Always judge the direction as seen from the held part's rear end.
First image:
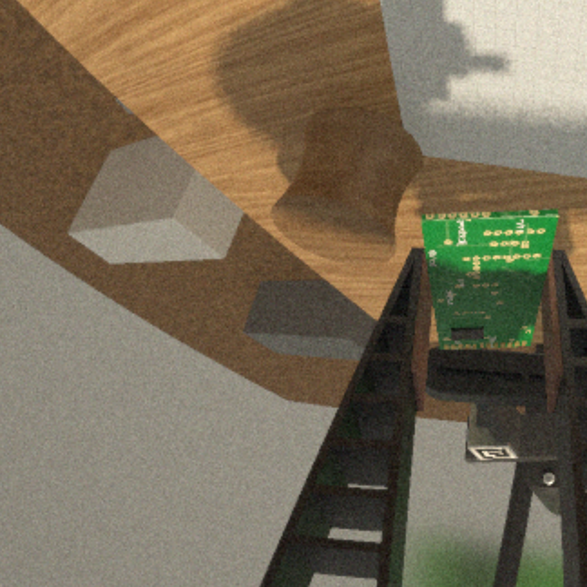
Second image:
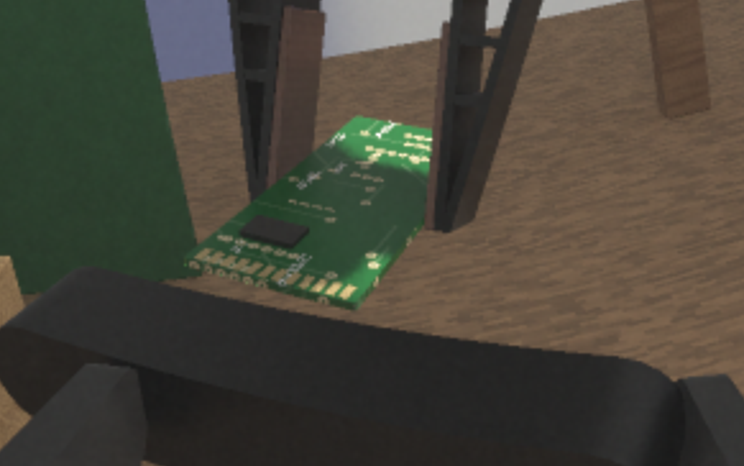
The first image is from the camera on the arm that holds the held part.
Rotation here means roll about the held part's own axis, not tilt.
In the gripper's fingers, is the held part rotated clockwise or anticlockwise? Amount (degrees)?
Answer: Anticlockwise, 3.9°
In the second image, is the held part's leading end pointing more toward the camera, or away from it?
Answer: Toward
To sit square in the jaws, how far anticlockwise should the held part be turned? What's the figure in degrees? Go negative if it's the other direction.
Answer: -3.9
